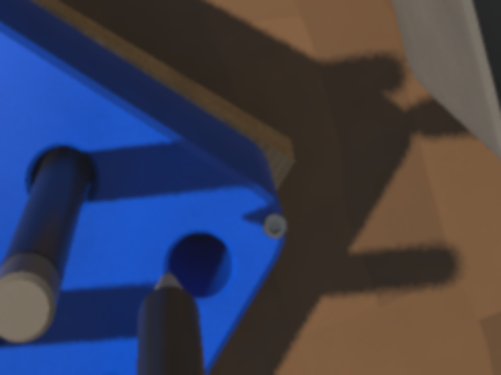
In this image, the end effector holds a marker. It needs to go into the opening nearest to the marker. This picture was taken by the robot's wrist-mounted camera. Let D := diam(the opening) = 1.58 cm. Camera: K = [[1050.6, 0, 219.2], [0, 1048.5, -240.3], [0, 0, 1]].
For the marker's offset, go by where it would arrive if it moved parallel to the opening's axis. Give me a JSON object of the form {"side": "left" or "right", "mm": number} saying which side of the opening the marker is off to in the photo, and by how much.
{"side": "left", "mm": 7.5}
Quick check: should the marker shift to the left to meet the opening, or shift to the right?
It should shift to the right.
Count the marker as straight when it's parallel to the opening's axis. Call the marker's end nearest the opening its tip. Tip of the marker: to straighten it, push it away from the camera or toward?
Away
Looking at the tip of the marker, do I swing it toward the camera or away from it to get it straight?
Away
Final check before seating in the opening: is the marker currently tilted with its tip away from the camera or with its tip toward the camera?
It is tilted with its tip 2° toward the camera.
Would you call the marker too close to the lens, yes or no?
Yes
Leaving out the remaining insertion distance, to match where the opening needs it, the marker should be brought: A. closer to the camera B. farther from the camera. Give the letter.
B
